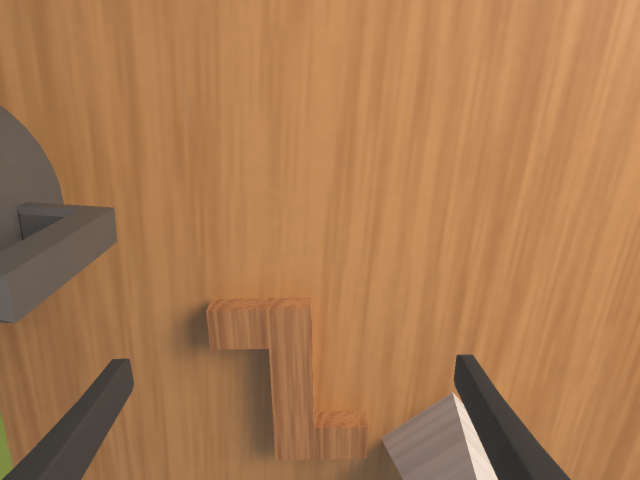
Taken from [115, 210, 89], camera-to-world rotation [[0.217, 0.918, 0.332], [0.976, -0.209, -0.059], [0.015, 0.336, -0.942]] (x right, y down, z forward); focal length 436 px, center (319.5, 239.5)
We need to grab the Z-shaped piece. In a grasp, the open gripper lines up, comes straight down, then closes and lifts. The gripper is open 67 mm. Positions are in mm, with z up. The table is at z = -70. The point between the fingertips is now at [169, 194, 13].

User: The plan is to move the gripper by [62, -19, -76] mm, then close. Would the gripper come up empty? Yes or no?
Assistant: No

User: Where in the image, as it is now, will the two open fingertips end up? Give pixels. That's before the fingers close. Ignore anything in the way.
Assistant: [211, 389] and [371, 387]

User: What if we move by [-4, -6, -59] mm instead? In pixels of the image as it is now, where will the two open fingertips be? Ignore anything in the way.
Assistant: [178, 255] and [380, 253]

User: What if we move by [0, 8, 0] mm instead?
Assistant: [171, 364] and [495, 360]
